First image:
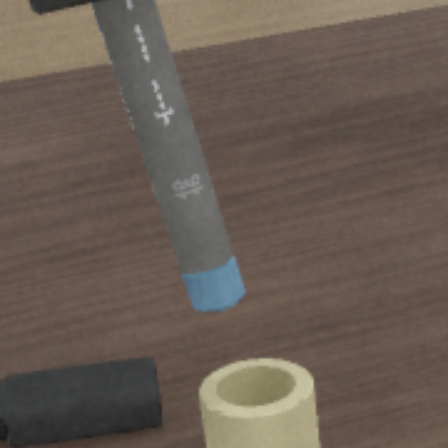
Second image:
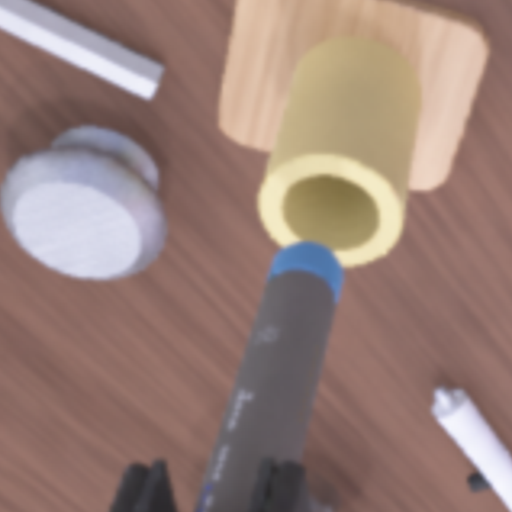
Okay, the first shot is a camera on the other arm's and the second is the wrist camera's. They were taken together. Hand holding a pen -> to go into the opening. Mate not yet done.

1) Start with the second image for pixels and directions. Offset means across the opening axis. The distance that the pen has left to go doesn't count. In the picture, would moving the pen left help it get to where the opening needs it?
No
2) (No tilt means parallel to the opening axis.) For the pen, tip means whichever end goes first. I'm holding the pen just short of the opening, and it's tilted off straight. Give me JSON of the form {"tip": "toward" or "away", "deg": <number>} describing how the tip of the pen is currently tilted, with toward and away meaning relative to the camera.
{"tip": "away", "deg": 10.2}
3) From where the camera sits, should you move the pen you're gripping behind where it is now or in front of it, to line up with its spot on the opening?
Behind
